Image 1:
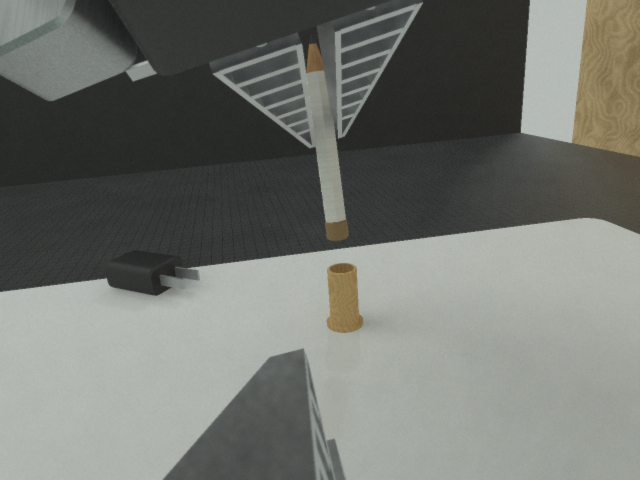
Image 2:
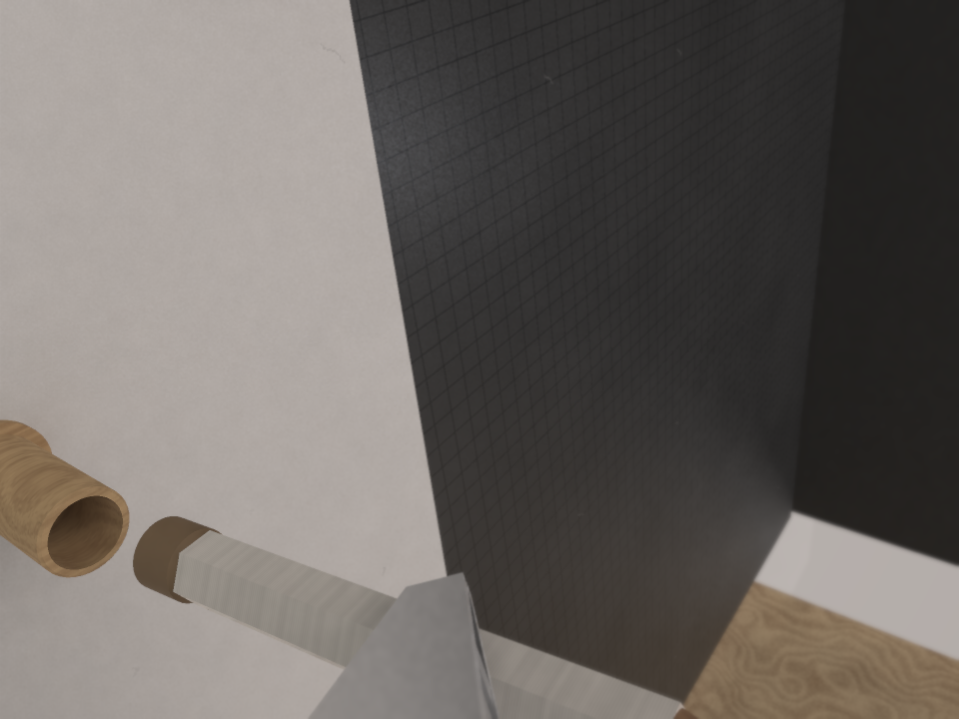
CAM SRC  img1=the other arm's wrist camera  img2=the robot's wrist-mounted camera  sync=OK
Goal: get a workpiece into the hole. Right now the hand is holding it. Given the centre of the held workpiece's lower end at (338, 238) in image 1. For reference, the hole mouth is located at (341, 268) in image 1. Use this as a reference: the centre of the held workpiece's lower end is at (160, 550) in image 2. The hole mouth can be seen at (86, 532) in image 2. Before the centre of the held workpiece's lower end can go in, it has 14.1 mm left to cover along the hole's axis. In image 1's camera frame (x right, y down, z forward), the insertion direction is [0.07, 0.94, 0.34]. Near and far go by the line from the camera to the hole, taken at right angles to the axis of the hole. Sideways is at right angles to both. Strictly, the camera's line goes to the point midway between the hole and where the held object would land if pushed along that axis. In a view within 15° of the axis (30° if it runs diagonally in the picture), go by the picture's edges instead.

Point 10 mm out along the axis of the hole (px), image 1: (340, 248)
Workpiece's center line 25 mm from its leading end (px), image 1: (331, 186)
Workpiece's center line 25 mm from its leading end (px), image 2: (286, 601)
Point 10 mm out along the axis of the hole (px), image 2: (122, 556)
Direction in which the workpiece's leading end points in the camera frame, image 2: [-0.85, -0.14, 0.51]
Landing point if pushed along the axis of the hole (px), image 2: (107, 517)
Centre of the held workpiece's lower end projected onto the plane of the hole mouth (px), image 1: (339, 265)

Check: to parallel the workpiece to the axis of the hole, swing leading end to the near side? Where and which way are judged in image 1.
No

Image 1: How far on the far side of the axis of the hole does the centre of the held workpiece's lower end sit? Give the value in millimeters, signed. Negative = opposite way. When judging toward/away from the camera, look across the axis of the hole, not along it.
+3.6

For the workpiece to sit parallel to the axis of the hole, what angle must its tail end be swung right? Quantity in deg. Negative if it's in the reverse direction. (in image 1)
+4

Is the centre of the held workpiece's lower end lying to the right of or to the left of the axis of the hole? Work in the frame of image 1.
Left
